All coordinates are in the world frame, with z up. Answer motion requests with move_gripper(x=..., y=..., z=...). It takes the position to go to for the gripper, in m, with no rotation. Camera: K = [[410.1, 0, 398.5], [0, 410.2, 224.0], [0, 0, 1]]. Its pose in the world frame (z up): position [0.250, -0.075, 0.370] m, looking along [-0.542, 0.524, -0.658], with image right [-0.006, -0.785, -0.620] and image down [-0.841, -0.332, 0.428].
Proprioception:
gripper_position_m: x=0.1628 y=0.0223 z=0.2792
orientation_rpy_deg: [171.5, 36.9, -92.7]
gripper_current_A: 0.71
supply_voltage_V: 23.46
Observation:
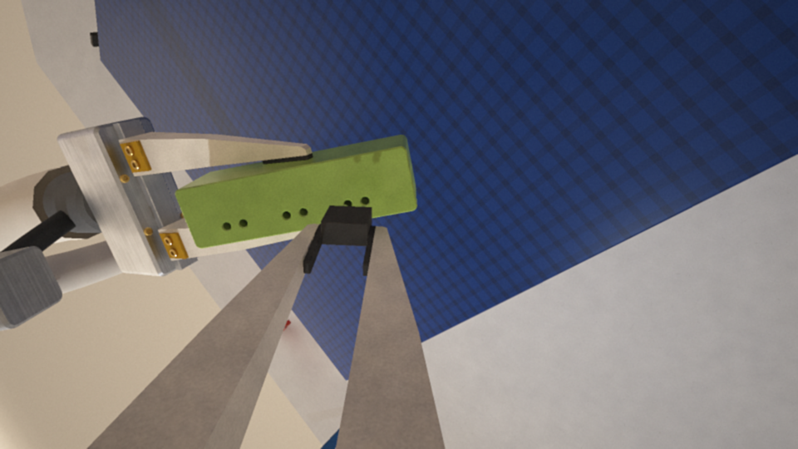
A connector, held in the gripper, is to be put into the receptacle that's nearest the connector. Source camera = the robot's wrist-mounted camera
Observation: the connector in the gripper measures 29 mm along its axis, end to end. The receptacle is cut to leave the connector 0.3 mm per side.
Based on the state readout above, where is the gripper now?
x=0.1628 y=0.0223 z=0.2792
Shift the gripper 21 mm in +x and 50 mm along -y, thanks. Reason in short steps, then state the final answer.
Now at x=0.1628 y=0.0223 z=0.2792
Move by x=0.0210 y=-0.0500 z=0.0000
x: 0.1628 + 0.0210 = 0.1838
y: 0.0223 - 0.0500 = -0.0277
z: 0.2792 + 0.0000 = 0.2792
Final answer: move_gripper(x=0.1838, y=-0.0277, z=0.2792)
